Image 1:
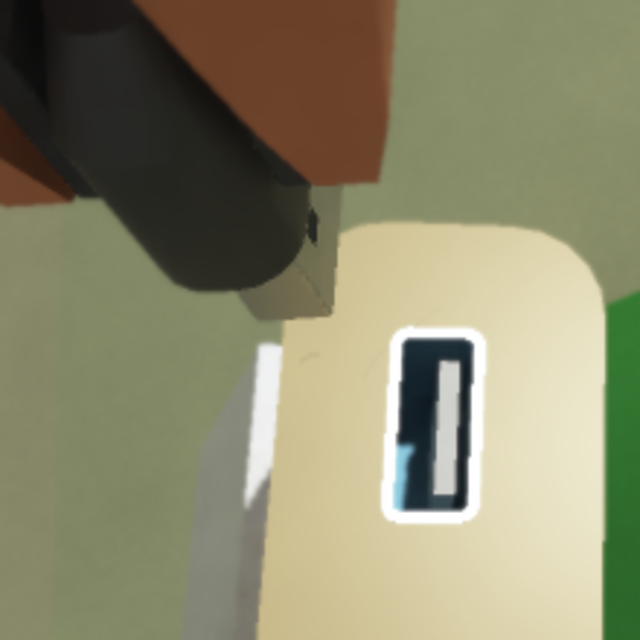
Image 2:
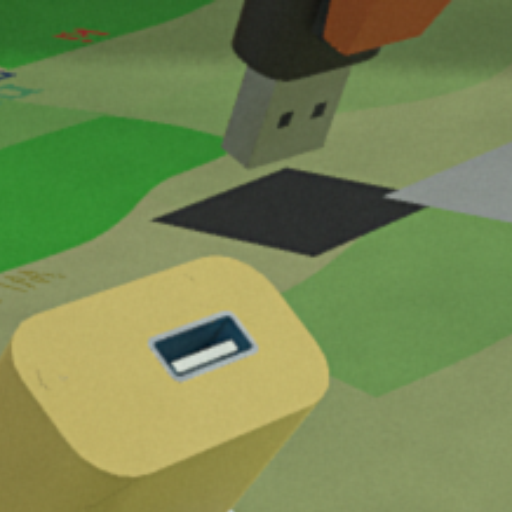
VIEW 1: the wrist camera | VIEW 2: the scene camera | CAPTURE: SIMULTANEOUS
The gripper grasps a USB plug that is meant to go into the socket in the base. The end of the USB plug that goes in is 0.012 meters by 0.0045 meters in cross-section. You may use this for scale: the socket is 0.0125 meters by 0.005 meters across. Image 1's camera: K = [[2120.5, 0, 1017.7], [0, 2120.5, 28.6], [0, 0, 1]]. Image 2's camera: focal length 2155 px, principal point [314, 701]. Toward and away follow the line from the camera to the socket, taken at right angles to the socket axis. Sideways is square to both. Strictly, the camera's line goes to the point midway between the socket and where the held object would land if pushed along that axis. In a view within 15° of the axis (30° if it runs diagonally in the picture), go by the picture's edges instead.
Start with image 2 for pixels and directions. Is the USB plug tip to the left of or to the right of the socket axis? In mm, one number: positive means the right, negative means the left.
-6.2
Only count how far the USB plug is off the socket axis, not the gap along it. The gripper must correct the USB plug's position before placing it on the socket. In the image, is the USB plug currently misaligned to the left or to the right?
To the left
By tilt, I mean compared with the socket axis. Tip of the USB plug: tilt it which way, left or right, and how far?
13.4° to the left
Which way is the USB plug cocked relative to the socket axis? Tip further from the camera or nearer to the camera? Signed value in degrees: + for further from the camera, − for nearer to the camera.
-7.1
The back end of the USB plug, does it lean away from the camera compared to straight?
Yes
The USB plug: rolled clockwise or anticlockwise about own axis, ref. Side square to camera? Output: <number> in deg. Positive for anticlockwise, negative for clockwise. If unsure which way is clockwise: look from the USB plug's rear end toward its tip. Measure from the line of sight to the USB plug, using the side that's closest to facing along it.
-34.9
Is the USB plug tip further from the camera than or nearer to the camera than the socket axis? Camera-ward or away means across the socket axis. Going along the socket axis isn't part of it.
Further
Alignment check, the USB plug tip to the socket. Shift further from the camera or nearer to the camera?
Nearer
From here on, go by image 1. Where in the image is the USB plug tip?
[303, 227]
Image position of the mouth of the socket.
[434, 423]
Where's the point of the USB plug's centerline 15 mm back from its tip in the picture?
[228, 113]
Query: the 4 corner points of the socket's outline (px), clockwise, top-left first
[401, 336], [475, 338], [468, 512], [391, 512]
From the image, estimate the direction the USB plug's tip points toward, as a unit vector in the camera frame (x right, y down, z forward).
[-0.02, 0.49, 0.87]
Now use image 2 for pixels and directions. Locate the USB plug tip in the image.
[271, 148]
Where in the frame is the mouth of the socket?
[203, 345]
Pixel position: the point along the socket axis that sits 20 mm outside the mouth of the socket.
[284, 233]
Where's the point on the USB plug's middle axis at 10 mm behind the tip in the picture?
[299, 67]
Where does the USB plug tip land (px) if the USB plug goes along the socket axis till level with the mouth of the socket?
[186, 273]
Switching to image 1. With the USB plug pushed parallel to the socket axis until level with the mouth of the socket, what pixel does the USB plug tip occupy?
[301, 356]
